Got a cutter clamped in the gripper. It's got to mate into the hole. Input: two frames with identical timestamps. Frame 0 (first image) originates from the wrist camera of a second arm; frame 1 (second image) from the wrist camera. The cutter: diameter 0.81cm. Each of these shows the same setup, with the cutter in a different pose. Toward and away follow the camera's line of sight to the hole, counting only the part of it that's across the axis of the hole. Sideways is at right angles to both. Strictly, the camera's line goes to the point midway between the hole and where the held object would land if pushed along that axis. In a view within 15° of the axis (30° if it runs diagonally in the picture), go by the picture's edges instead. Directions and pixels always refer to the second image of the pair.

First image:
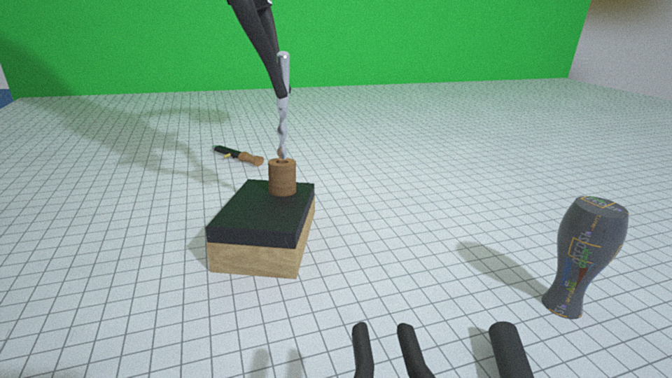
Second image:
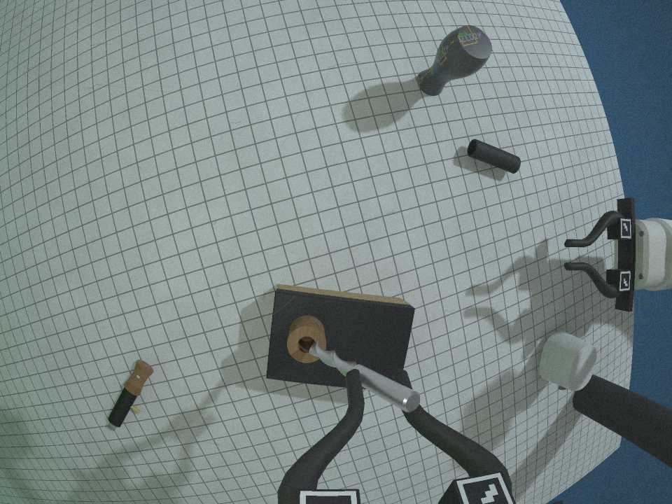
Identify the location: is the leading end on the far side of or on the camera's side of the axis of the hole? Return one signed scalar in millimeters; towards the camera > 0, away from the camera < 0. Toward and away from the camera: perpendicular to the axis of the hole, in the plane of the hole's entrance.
0.2
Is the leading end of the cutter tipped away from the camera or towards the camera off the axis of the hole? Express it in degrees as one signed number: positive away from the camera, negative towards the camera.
4
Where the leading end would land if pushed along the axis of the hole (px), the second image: (313, 344)
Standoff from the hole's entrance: 5.2 mm

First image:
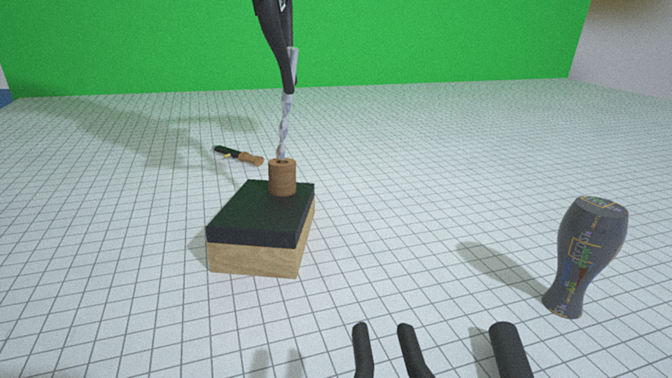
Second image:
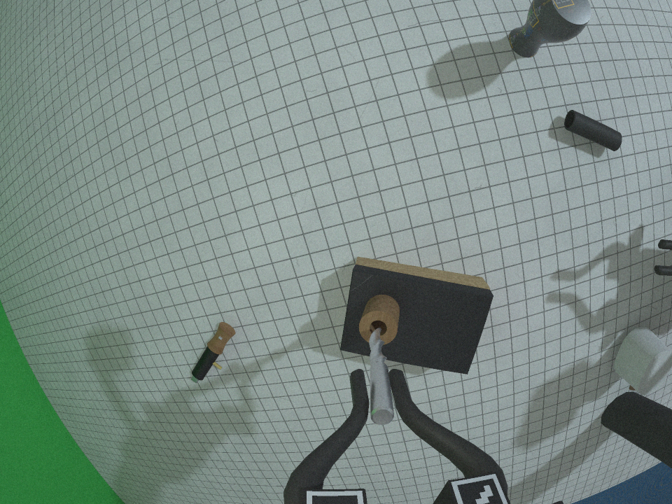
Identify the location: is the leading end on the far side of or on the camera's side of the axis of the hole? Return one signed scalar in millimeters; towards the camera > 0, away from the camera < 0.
-1.8
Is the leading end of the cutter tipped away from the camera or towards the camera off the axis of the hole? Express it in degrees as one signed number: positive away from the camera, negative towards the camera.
9
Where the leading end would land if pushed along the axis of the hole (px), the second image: (376, 330)
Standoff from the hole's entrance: 2.9 mm

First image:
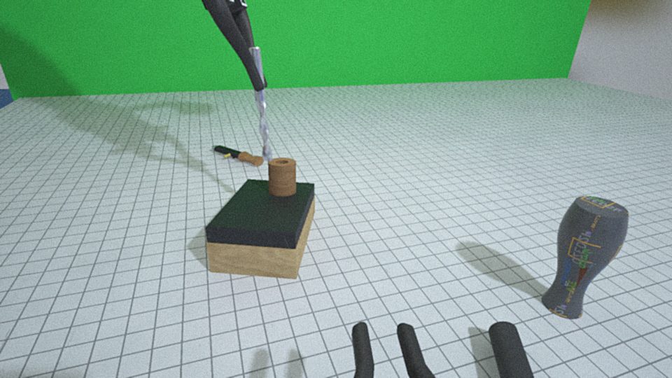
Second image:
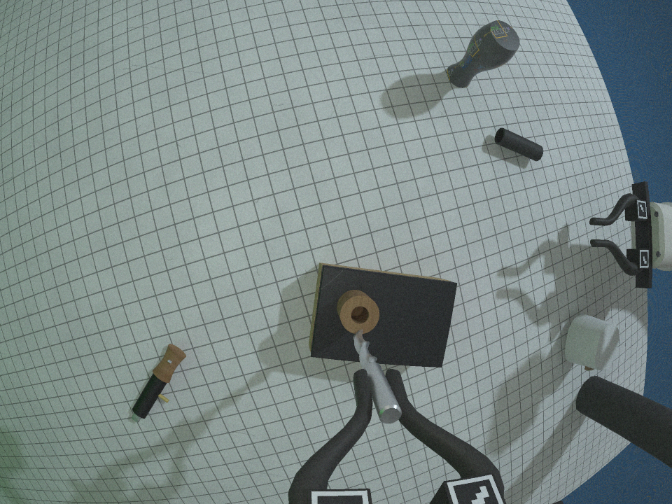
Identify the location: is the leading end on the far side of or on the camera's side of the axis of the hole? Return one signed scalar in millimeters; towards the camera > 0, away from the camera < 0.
-9.2
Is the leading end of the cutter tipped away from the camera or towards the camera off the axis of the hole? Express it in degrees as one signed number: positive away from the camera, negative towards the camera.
-4
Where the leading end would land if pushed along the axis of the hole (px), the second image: (358, 334)
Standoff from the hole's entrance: 0.4 mm

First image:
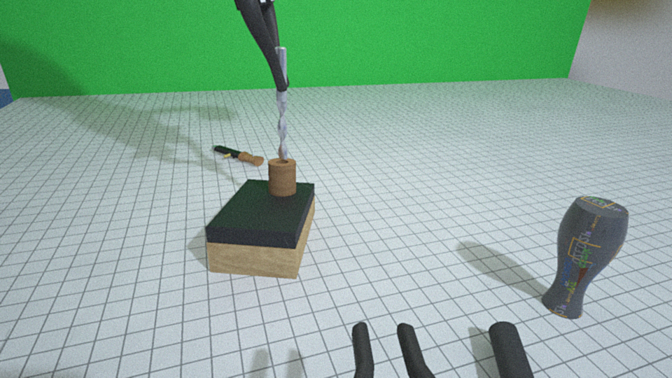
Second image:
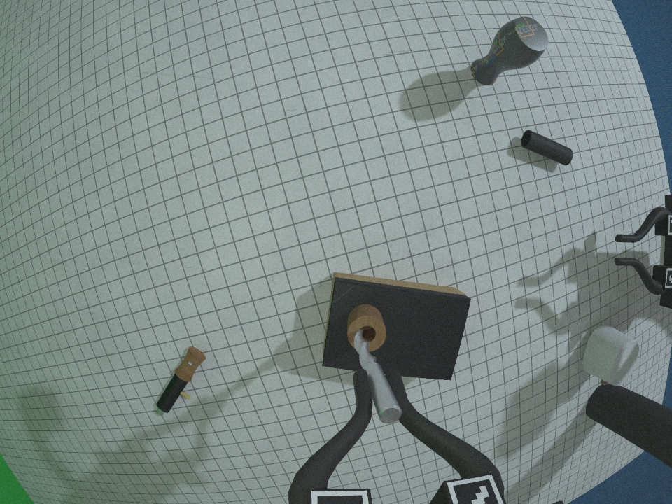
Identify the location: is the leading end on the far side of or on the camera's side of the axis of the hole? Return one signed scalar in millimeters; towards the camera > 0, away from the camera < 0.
0.9
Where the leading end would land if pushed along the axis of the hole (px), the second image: (358, 333)
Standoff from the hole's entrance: 1.6 mm
